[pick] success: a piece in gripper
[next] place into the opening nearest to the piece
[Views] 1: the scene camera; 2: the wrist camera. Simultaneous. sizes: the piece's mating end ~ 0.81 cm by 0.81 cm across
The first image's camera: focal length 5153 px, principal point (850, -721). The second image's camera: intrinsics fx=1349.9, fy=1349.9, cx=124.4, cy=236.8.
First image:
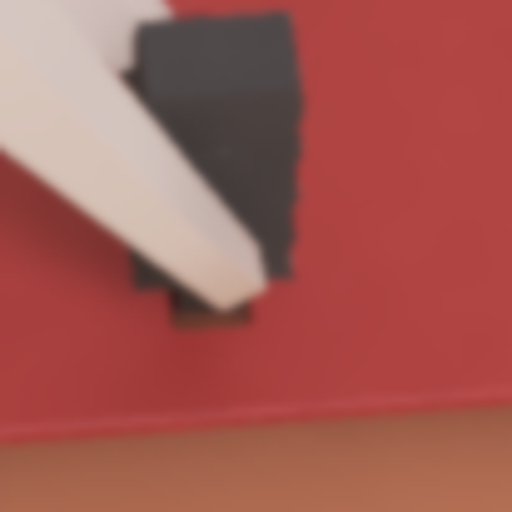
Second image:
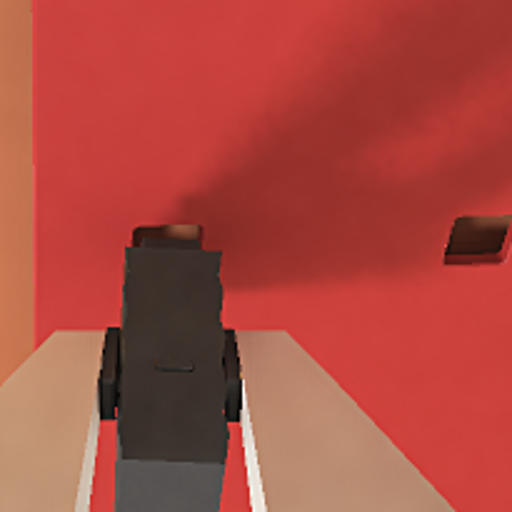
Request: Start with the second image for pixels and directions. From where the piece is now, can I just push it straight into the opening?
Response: Not yet. Swing the piece's rear end 6 degrees right, pivoting on its tip. Then slide it straight in.

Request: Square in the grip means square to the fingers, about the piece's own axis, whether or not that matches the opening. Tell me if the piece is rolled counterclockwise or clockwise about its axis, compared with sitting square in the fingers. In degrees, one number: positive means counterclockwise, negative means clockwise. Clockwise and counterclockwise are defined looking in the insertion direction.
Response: -4
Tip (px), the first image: (207, 285)
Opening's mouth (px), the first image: (209, 298)
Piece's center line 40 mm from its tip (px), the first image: (219, 60)
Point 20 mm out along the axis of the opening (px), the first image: (215, 173)
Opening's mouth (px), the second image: (166, 251)
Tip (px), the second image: (169, 259)
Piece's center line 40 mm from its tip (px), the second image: (168, 500)
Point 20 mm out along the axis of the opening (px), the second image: (184, 360)
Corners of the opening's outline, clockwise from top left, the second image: (134, 227), (202, 225), (197, 274), (131, 276)
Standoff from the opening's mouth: 2 mm
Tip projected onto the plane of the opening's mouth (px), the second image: (167, 249)
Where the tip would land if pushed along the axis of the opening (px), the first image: (206, 297)

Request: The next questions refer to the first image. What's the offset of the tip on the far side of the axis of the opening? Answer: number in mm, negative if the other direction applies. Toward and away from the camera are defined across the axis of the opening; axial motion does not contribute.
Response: 0
